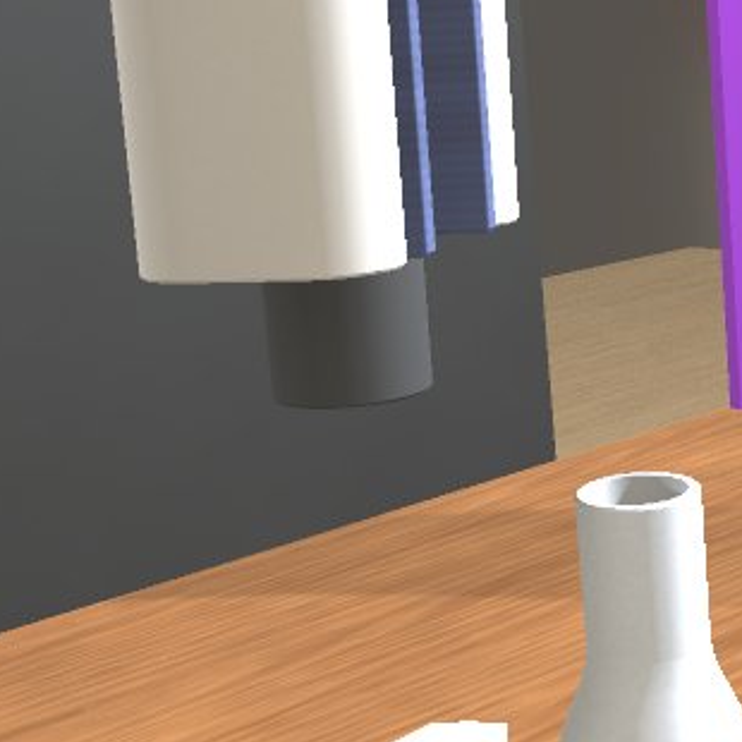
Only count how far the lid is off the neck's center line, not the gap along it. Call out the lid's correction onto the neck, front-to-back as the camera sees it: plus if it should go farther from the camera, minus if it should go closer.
-8.5 mm
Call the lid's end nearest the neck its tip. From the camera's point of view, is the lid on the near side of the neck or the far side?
The far side.
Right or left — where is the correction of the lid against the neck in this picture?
Right
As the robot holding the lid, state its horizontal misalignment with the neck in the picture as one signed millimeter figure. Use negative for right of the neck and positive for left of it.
+25.8 mm
